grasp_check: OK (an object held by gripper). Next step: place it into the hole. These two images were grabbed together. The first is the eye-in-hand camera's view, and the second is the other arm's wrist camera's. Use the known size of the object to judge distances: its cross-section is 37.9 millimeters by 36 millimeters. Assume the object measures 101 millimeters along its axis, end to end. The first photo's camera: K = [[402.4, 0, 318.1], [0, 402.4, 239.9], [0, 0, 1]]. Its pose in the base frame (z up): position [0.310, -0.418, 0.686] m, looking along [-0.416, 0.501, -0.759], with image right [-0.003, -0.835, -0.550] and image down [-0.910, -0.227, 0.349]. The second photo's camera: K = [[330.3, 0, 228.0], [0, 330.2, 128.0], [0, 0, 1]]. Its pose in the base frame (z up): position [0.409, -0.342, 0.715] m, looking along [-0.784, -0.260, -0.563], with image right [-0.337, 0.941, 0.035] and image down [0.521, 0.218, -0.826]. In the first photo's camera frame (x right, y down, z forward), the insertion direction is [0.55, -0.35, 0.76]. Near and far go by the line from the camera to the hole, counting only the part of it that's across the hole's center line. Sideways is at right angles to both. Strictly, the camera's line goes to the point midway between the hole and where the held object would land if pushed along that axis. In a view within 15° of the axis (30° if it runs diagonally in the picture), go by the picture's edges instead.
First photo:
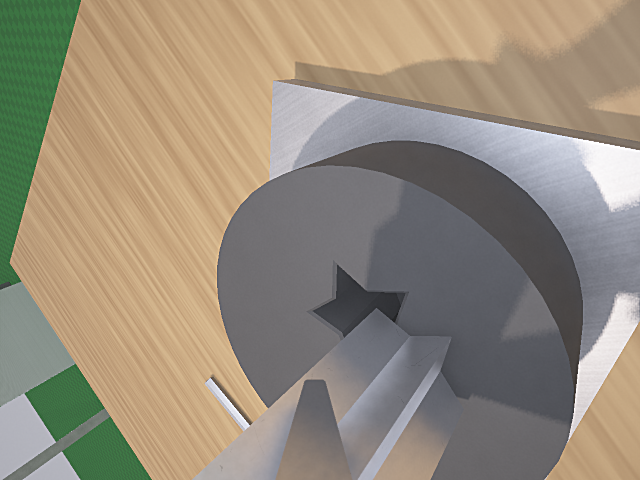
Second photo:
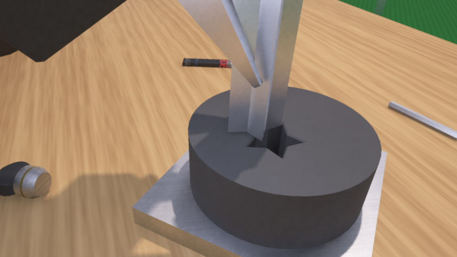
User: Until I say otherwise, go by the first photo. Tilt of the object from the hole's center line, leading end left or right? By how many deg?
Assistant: 2 degrees right
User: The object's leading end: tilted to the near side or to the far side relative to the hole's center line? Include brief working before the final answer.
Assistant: Leading end at (407, 363)
30 mm back along its center line: (359, 426)
If it were straight, that would be at (361, 431)
The difference has a component of 2.0 px to the near side
At about 2.41 px/mm, that's 2.0 / 2.41 = 0.8 mm
Its back end leans asin(0.8 / 30) = 2° that way, so its leading end points to the far side
Final answer: far side
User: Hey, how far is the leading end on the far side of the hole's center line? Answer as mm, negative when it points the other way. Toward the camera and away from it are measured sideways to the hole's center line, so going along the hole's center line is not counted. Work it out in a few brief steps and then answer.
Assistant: The first photo: leading end at (407, 363), hole at (360, 321)
The second photo: leading end at (251, 124), hole at (273, 138)
Let g be the gap along the axis, d the offset away from the first photo's camera, and s the offset to the right in the first photo
s ≈ 19.1 mm
In the first photo it looks -0.6 mm out along the axis: 0.69 g + 0.72 d - 0.08 s = -0.6
In the second photo it looks -15.6 mm across the axis (right is positive): 0.57 d - 0.82 s = -15.6
Solving: g = 1.2 mm, d = 0.1 mm
Final answer: 0.1
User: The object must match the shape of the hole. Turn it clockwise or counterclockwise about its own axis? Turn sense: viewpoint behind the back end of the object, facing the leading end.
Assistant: clockwise
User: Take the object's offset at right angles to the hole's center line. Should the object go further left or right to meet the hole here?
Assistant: left
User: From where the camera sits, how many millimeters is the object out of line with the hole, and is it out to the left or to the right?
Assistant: 19.1 mm, to the right
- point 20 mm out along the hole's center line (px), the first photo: (328, 356)
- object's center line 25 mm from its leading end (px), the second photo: (255, 93)
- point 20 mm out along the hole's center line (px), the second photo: (276, 112)
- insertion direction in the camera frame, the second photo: [-0.04, 0.83, 0.56]
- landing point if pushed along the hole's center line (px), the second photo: (251, 125)
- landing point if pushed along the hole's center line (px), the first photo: (408, 361)
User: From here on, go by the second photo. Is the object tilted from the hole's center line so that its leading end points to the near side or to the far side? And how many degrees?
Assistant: 3 degrees to the far side
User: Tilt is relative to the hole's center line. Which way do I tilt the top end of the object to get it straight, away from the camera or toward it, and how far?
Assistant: Away from the camera, 3 degrees
